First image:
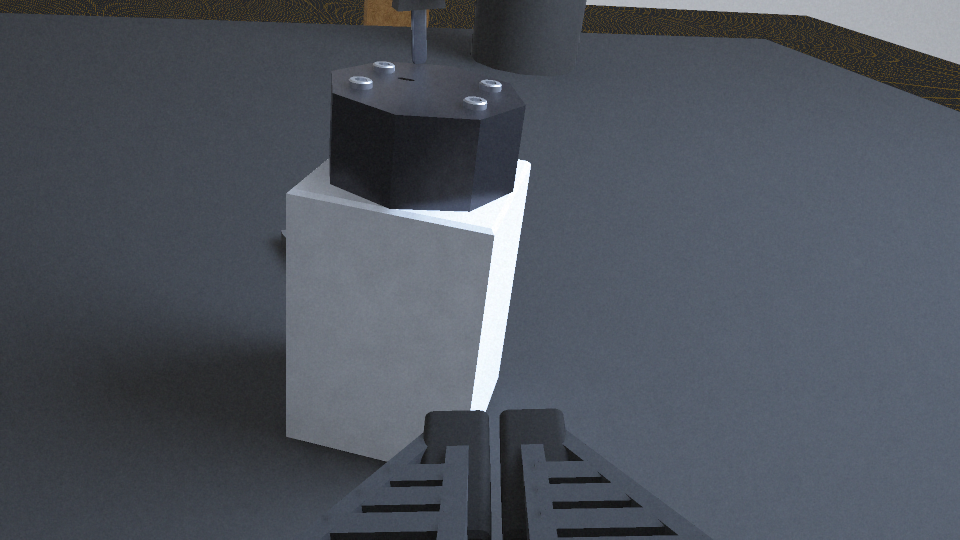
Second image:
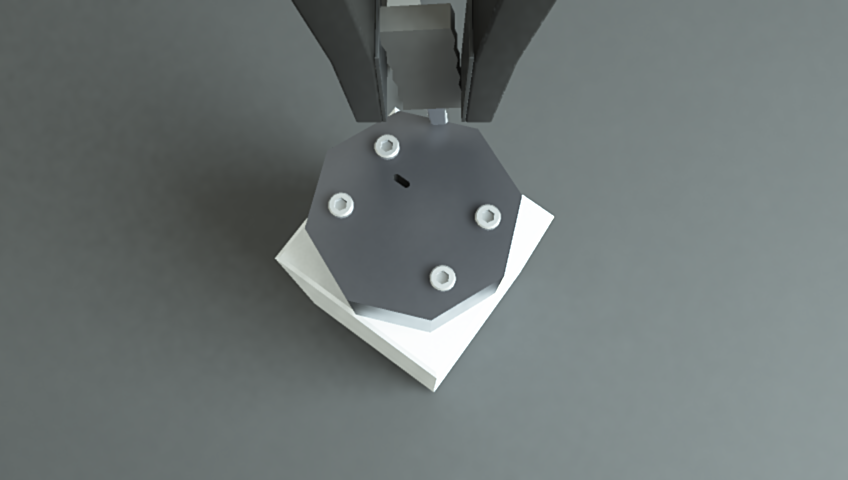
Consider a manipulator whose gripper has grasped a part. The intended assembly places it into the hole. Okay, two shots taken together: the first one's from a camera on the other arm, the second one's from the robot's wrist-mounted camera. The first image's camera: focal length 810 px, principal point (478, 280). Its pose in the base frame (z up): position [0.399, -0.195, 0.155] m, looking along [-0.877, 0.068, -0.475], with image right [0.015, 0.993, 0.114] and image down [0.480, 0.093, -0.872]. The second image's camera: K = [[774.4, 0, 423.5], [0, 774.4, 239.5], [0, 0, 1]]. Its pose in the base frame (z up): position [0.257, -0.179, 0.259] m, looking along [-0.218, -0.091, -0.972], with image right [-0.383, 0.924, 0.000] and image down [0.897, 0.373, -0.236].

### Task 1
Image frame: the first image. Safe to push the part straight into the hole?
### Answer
No. Swing the part's upper end 5 degrees right and 3 degrees away from the camera, pivoting on its bottom. Turn it 36 degrees clockwise, as seen from its upper end. Shift the part 2.9 mm left and 14.9 mm towards the camera. Then guide it straight in.
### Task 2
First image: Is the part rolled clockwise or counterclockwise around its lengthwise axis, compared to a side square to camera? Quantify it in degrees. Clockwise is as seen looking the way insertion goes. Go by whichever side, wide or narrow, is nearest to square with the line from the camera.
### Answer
Can't tell exactly from this view: probably between 3 degrees clockwise and 27 degrees counterclockwise. A closer look or another angle would help.
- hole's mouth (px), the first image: (405, 79)
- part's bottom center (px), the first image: (419, 63)
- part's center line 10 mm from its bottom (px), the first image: (418, 22)
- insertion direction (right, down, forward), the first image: [-0.11, 0.87, 0.48]
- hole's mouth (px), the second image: (401, 180)
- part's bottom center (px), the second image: (438, 122)
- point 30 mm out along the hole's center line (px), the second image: (396, 126)
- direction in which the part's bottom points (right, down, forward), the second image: [0.10, 0.22, 0.97]
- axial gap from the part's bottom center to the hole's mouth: 0.3 mm
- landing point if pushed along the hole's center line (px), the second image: (438, 123)
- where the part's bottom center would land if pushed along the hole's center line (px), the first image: (419, 64)
